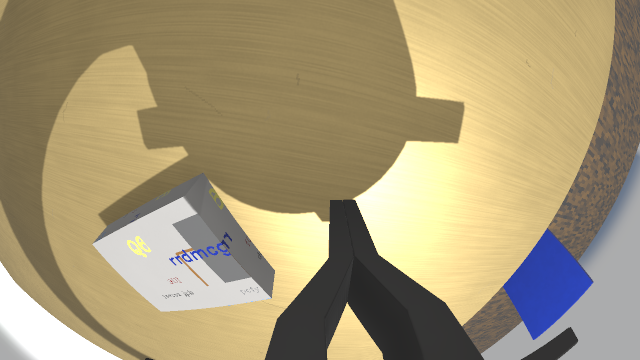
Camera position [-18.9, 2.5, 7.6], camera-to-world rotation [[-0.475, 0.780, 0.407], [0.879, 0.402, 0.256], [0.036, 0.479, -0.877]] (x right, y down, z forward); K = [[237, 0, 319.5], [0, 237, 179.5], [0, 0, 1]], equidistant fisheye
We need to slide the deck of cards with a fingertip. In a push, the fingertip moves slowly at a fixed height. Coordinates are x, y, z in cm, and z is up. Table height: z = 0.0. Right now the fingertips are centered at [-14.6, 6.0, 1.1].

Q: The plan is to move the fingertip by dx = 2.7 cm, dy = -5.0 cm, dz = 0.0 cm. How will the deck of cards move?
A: It slides, and turns counterclockwise by about 10° (seen from above).

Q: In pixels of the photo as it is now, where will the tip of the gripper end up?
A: [192, 224]

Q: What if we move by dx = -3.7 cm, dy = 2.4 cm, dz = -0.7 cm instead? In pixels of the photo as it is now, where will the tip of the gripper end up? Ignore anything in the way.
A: [440, 164]

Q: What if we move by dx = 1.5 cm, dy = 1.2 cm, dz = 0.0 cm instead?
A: [346, 260]

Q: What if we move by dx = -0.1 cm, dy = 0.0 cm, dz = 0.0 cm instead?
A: [342, 224]

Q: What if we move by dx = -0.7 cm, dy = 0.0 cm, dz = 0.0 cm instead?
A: [351, 212]
